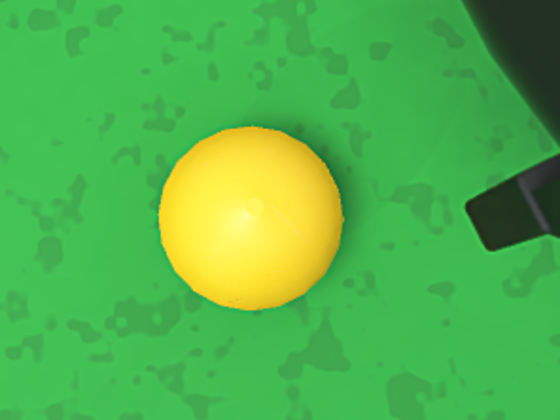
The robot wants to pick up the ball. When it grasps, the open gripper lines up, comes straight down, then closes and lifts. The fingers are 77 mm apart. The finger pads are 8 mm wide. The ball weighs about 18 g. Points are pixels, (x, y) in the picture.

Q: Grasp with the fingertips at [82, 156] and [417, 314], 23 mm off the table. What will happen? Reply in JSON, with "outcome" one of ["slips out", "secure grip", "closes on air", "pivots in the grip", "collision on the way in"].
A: {"outcome": "secure grip"}
